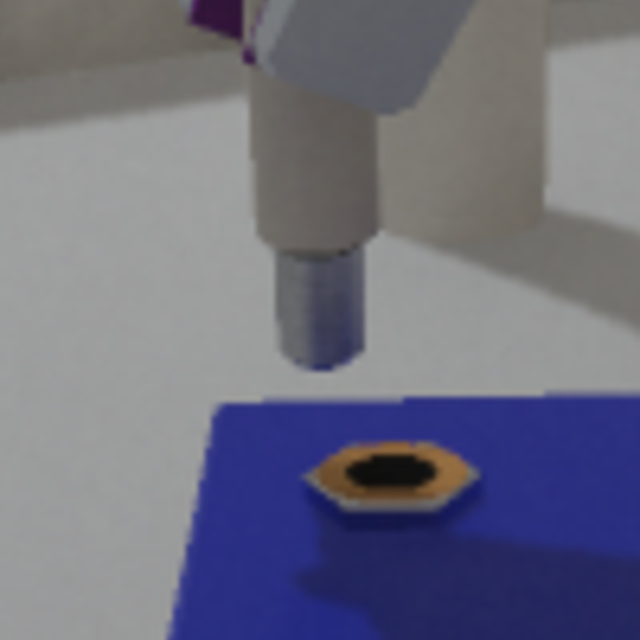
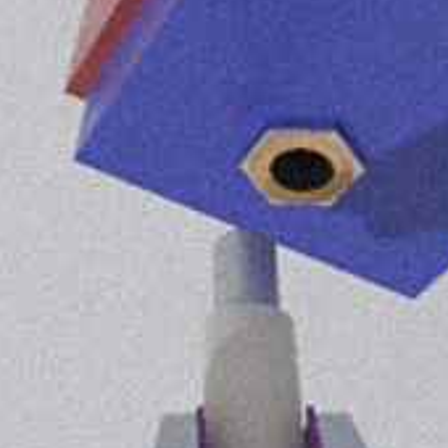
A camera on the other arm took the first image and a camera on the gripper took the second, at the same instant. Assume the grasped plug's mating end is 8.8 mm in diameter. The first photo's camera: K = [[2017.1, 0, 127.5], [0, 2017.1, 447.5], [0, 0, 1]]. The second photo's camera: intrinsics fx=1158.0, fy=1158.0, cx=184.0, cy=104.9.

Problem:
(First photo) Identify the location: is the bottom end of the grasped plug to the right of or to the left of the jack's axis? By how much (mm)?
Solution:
6.6 mm left
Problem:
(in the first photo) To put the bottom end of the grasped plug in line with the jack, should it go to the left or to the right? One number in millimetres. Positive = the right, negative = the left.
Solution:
6.6
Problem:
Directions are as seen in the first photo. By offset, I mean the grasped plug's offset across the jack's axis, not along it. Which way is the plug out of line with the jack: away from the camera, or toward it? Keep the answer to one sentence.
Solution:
It is out of line away from the camera.
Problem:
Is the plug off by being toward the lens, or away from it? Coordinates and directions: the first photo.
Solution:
Away from the lens, 5.1 mm.
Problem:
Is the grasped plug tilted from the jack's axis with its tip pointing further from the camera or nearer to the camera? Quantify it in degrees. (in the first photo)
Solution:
7° further
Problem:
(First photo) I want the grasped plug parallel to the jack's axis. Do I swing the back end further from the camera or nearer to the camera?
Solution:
further
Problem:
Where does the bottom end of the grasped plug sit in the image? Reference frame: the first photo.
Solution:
(322, 356)
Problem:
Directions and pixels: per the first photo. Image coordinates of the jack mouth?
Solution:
(391, 472)
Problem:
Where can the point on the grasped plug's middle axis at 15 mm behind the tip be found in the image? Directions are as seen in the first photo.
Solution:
(317, 218)
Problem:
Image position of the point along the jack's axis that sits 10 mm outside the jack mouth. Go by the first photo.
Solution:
(389, 378)
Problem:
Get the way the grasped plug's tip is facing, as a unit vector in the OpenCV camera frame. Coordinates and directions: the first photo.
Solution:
[0.08, 0.87, 0.49]
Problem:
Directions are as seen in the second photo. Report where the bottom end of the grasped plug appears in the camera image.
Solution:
(243, 241)
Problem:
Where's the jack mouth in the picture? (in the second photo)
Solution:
(301, 170)
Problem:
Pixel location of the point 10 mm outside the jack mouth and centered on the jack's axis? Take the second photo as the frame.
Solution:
(299, 224)
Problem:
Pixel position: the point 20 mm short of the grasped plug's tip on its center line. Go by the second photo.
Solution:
(250, 369)
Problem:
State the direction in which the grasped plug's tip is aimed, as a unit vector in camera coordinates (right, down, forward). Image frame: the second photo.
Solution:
[-0.01, -0.73, 0.69]
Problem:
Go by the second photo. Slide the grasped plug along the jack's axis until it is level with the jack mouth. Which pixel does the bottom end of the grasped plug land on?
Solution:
(248, 184)
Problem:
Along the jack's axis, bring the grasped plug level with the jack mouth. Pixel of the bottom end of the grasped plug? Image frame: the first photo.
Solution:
(325, 453)
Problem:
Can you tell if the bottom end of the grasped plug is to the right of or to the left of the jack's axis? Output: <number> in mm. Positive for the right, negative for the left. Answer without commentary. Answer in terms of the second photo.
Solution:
-7.5
